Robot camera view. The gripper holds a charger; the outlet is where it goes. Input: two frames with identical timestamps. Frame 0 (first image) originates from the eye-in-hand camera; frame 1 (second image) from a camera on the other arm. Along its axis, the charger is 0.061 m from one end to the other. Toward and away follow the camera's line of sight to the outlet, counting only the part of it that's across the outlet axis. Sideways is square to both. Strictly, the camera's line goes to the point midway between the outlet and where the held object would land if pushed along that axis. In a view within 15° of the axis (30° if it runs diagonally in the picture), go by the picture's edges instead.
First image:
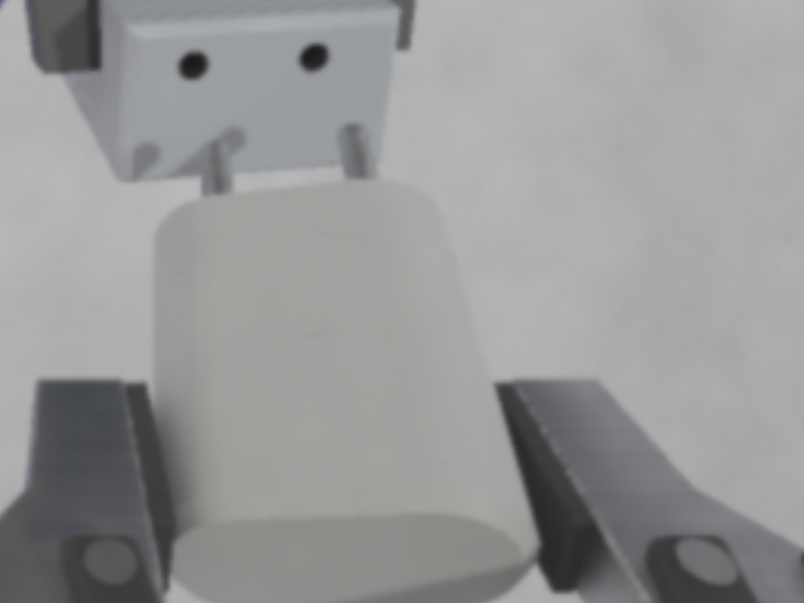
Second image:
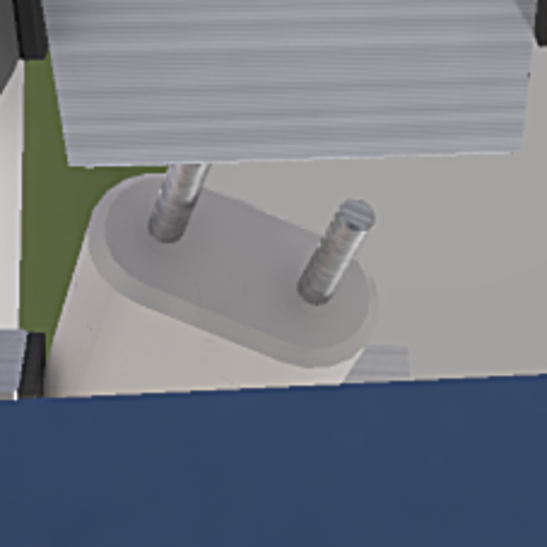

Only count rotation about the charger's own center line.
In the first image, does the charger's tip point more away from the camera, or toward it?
Away
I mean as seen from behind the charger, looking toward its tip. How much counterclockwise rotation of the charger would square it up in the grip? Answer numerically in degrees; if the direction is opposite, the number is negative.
-17
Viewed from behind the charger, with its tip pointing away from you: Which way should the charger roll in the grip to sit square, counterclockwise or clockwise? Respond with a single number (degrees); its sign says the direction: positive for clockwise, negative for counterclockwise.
+17
